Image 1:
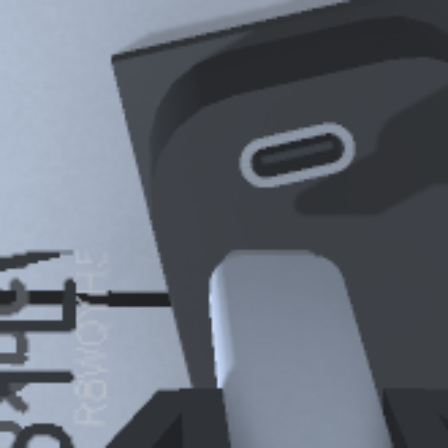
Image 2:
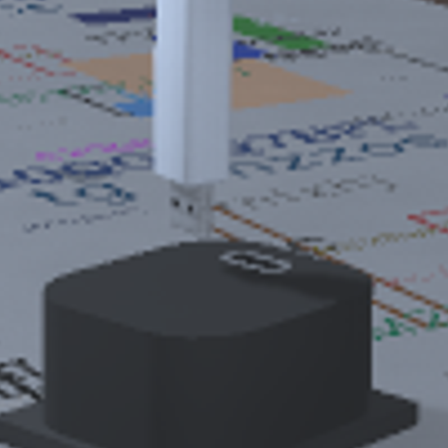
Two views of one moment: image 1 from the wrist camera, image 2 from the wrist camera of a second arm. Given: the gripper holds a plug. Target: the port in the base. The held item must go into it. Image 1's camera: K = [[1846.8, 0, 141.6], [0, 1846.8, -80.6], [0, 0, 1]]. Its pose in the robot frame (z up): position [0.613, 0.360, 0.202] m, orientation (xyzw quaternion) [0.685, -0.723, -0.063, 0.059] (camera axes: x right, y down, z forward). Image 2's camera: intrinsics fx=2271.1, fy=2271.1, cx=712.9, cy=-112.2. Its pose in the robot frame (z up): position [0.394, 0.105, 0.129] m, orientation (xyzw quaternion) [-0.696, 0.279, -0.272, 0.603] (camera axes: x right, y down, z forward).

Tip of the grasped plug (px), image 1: (270, 262)
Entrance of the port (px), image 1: (297, 155)
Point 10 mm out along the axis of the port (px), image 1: (307, 190)
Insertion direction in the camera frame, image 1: [0.00, -0.17, 0.99]
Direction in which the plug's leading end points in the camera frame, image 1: [0.00, -0.17, 0.99]
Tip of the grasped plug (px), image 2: (191, 228)
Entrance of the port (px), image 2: (256, 261)
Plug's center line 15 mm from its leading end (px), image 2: (192, 115)
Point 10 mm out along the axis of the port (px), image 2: (257, 187)
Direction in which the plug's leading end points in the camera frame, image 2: [-0.04, 0.99, 0.12]
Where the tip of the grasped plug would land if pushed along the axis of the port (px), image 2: (190, 267)
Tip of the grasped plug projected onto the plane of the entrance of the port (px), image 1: (266, 242)
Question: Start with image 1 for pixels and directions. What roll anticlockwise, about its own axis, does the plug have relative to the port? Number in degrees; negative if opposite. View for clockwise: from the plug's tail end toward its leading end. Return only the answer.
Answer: -13
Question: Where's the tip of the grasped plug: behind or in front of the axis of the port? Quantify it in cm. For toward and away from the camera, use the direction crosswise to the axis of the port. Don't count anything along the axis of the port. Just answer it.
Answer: Behind, 0.7 cm
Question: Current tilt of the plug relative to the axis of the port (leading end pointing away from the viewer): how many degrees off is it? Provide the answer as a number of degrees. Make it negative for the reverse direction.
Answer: 0
